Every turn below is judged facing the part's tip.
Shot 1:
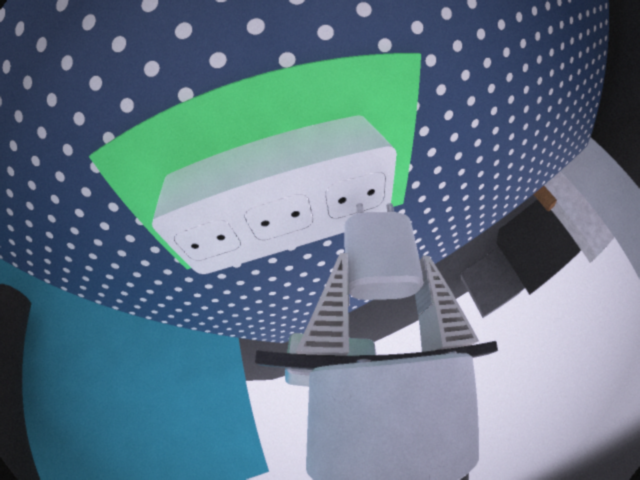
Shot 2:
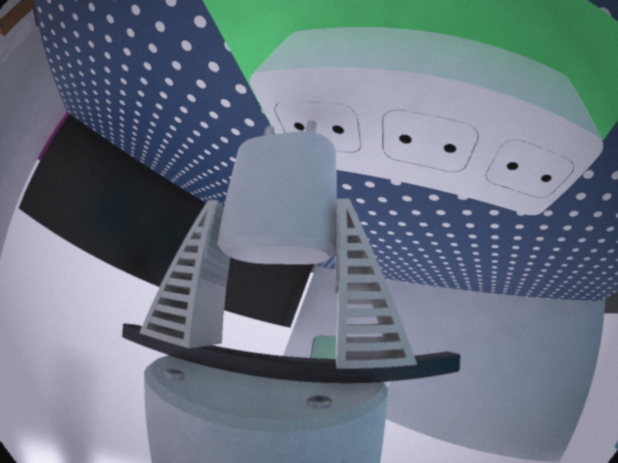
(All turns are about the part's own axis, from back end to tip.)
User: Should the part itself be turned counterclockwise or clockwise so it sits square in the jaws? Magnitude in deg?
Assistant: 6° counterclockwise
